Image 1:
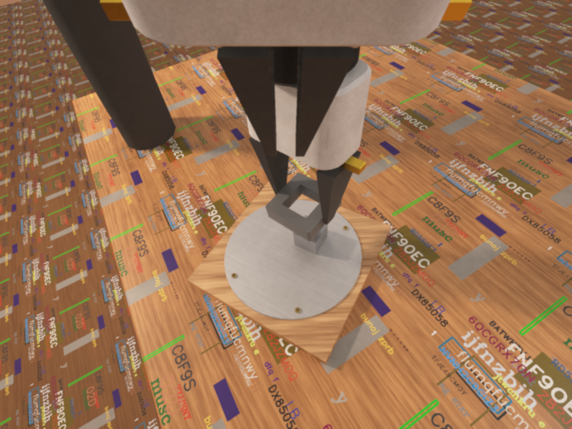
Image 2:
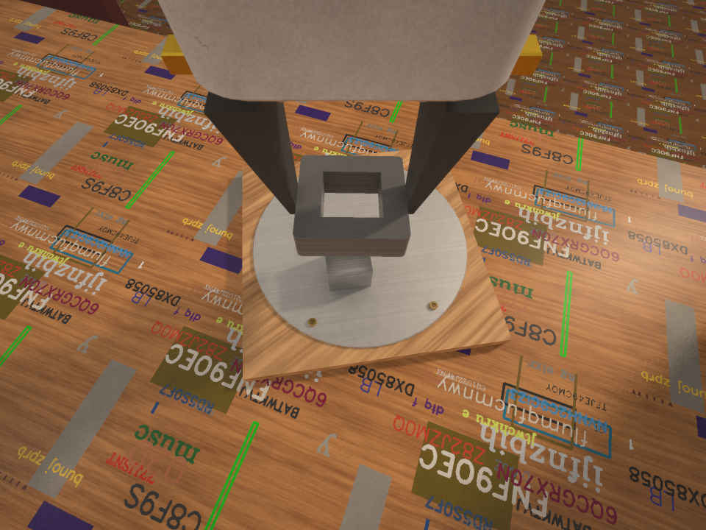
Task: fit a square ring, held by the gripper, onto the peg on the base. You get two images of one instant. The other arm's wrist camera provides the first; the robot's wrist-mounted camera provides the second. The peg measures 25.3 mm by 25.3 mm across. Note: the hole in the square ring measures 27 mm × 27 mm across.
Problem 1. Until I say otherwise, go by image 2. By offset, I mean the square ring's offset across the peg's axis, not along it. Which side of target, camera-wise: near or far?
Far.
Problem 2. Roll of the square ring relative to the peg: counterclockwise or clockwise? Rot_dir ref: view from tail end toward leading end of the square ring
Clockwise
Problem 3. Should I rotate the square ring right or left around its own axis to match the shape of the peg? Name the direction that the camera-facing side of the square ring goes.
Right
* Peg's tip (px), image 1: [310, 228]
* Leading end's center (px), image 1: [304, 210]
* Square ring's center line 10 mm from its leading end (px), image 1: [303, 203]
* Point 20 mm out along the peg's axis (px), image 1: [309, 216]
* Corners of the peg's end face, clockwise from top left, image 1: [305, 215], [327, 224], [315, 243], [293, 233]
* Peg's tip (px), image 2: [347, 254]
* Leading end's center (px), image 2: [351, 214]
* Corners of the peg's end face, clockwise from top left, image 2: [322, 237], [365, 232], [373, 270], [327, 276]
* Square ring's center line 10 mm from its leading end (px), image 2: [351, 199]
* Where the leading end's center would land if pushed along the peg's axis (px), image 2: [350, 247]
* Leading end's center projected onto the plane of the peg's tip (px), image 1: [306, 230]
